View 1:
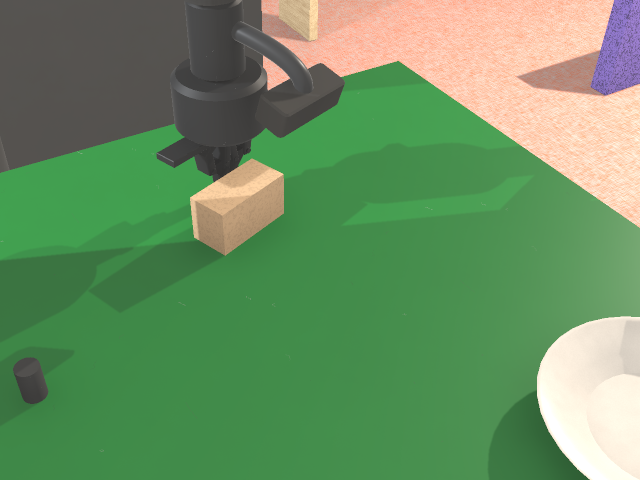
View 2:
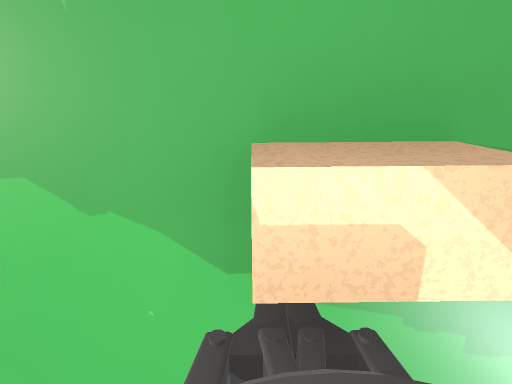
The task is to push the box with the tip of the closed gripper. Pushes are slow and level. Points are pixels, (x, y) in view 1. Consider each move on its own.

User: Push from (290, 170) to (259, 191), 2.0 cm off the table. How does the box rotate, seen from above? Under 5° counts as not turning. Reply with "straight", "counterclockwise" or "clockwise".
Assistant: straight

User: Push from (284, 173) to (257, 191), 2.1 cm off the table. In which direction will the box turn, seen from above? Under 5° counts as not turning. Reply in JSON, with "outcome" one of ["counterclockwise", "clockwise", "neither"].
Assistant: {"outcome": "neither"}

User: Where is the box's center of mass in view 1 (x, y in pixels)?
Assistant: (238, 205)

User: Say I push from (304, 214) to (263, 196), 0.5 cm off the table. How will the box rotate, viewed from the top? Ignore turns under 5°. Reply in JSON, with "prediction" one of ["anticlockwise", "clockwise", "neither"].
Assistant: {"prediction": "anticlockwise"}

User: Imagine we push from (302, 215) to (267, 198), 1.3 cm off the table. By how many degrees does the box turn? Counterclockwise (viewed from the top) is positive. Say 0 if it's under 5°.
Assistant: 24
